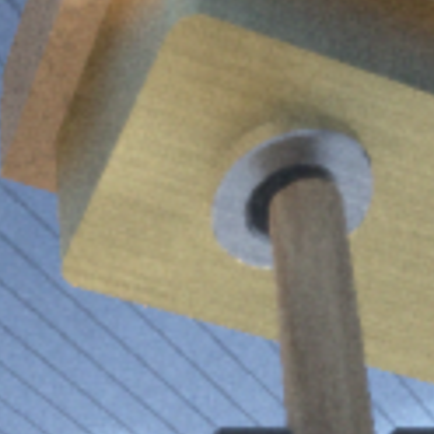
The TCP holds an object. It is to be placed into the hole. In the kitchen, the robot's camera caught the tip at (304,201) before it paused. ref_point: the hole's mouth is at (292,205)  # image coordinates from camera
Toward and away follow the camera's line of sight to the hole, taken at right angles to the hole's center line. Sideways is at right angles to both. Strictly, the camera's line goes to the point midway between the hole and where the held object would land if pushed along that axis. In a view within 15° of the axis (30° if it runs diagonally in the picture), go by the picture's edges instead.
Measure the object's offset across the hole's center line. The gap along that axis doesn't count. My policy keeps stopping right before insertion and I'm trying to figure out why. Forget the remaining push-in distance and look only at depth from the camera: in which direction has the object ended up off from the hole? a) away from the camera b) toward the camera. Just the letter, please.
b

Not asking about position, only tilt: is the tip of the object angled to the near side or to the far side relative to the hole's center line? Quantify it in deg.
6° to the near side

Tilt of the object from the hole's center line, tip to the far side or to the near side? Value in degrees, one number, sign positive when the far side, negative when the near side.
-6
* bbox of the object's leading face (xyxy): [277, 180, 333, 222]
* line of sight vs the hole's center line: 37°
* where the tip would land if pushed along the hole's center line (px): (298,182)
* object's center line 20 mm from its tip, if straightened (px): (339,305)
